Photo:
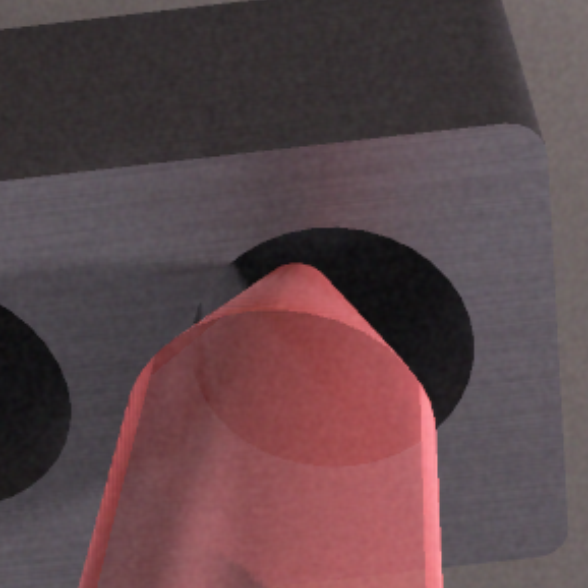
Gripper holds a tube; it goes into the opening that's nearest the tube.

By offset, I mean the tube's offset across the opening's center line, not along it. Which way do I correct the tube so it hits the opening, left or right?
right

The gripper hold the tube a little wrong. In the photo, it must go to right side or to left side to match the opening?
Right side

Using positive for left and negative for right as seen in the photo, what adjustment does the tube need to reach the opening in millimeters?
-3.8 mm

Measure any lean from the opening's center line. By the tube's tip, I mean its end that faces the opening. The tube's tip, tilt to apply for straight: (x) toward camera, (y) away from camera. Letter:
y

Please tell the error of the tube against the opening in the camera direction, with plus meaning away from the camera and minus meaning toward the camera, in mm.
-8.3 mm
